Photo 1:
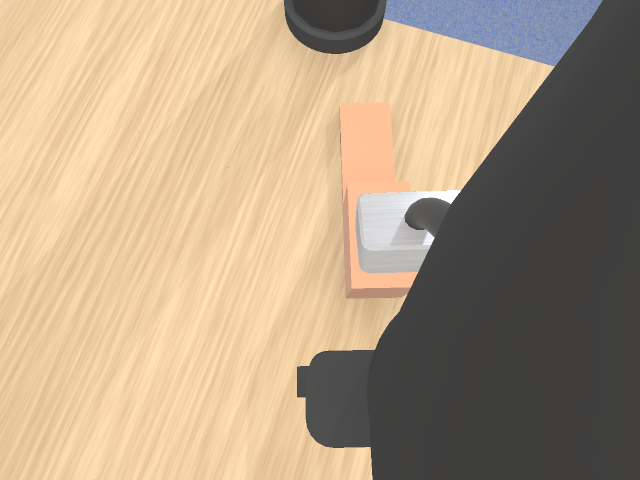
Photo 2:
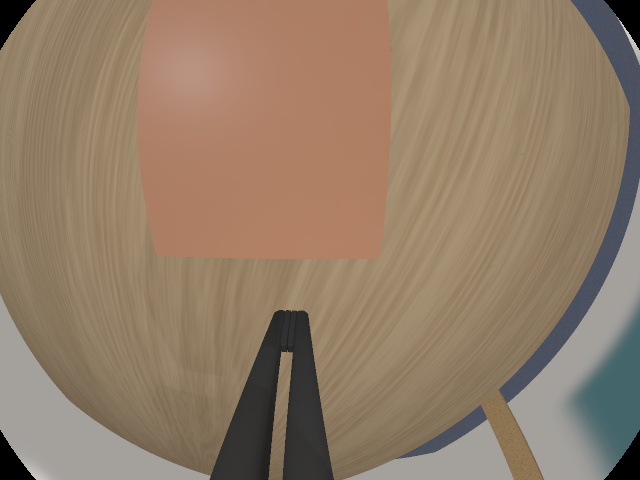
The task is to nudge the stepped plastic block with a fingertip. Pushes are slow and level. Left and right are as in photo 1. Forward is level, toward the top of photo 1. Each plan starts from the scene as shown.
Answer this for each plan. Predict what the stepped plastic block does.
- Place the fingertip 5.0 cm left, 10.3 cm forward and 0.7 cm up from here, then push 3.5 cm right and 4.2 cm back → It slides, and turns counterclockwise by about 10° (seen from above).
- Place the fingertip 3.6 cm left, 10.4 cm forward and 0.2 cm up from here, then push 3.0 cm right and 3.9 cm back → It slides, and turns counterclockwise by about 15° (seen from above).
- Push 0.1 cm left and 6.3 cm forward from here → It slides along with almost no turn.
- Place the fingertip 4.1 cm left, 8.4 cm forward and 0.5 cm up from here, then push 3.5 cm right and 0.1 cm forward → It slides, and turns counterclockwise by about 15° (seen from above).
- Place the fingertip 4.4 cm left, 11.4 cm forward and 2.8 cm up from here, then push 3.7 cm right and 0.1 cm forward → It slides, and turns clockwise by about 20° (seen from above).
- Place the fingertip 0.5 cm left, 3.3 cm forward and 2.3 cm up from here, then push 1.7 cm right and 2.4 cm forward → It slides, and turns counterclockwise by about 5° (seen from above).
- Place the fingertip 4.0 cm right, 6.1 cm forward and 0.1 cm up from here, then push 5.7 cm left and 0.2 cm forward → It slides, and turns clockwise by about 30° (seen from above).
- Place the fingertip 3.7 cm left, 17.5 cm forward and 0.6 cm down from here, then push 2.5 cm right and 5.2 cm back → It slides, and turns clockwise by about 15° (seen from above).
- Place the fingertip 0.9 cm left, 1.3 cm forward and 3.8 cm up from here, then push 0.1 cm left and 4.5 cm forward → It slides along with almost no turn.
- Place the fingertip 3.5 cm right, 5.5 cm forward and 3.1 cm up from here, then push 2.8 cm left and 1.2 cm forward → It slides, and turns clockwise by about 15° (seen from above).
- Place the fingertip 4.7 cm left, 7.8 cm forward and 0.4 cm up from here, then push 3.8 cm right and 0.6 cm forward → It slides, and turns counterclockwise by about 15° (seen from above).
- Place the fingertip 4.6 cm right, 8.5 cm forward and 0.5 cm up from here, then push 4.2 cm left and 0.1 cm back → It slides, and turns clockwise by about 15° (seen from above).
